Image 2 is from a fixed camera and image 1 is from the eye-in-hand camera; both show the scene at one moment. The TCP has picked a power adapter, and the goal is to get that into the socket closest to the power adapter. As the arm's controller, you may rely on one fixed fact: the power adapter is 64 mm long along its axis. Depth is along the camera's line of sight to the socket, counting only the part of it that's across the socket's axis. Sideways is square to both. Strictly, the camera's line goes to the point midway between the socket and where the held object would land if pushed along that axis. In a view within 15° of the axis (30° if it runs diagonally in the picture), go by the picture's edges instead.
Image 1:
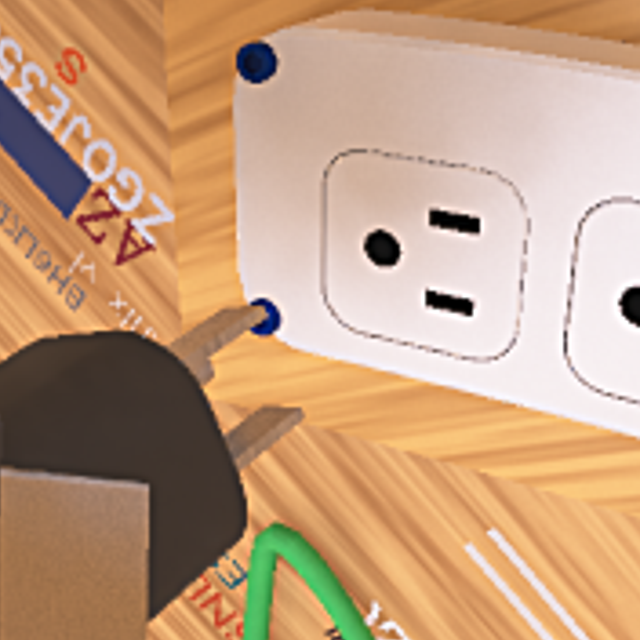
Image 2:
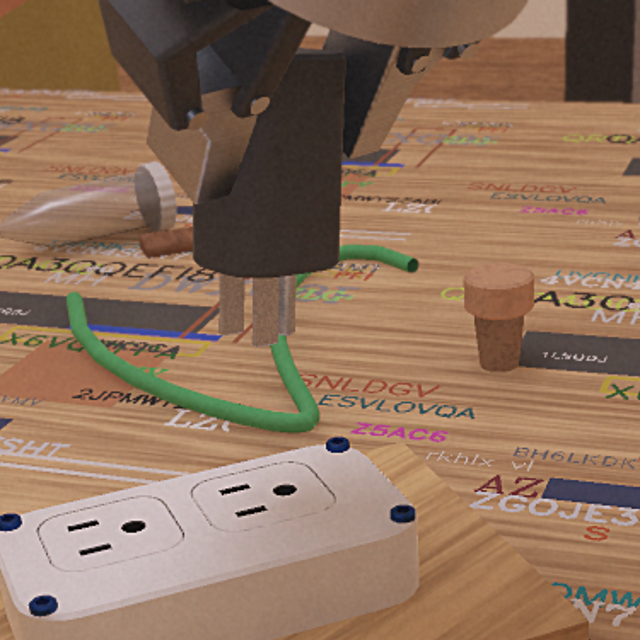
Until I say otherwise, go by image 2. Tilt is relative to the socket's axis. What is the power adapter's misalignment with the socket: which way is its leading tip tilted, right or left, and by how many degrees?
Left, 6 degrees
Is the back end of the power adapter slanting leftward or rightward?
It slants rightward.
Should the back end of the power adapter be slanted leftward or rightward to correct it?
It should be slanted leftward.
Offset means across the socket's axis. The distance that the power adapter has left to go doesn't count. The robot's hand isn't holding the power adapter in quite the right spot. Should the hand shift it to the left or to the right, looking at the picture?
It should shift it to the left.
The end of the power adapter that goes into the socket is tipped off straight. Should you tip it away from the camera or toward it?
away
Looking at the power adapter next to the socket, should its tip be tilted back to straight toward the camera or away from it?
Its tip should be tilted back away from the camera.
